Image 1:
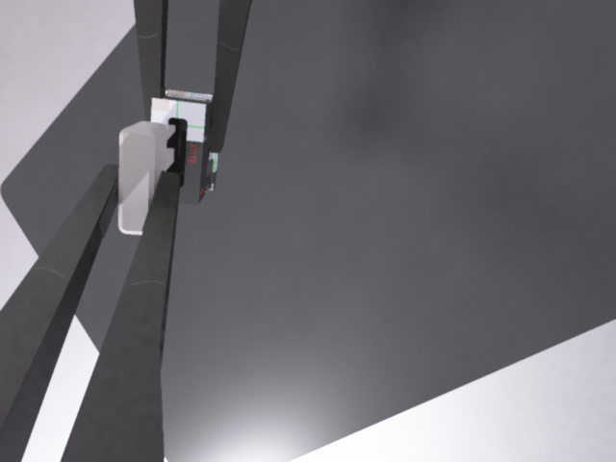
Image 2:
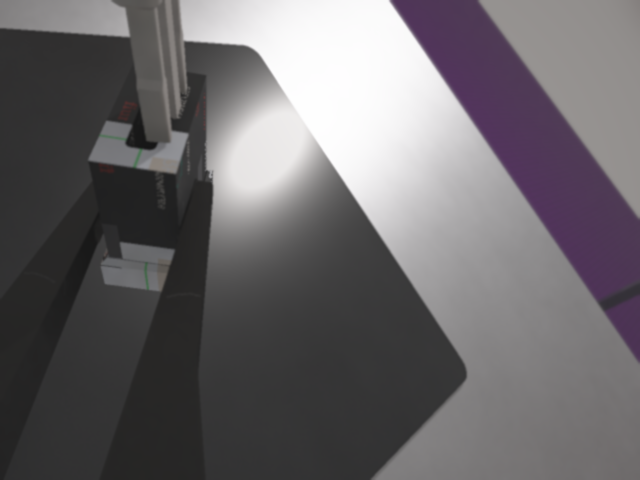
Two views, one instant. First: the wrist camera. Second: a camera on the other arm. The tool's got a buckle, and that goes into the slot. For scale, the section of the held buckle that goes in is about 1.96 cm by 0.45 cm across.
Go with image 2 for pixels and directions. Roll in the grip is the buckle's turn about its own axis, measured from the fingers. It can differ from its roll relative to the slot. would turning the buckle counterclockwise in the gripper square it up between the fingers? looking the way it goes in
no
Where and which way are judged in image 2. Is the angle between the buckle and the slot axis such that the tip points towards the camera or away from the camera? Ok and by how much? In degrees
towards, 1°
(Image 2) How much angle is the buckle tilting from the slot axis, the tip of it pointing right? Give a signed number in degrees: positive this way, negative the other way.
3
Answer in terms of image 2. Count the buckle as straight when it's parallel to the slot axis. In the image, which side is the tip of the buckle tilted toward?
Right
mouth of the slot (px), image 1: (176, 153)
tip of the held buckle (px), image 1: (166, 154)
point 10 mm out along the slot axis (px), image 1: (170, 157)
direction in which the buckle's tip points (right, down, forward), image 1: [-0.11, -0.27, 0.96]
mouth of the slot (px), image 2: (152, 113)
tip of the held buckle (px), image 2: (167, 112)
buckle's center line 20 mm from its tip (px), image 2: (156, 18)
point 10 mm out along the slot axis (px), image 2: (149, 70)
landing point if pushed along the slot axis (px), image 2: (167, 113)
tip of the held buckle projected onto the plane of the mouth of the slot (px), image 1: (166, 154)
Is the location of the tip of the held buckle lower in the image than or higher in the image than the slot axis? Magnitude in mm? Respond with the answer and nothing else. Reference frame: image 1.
lower, 0.3 mm
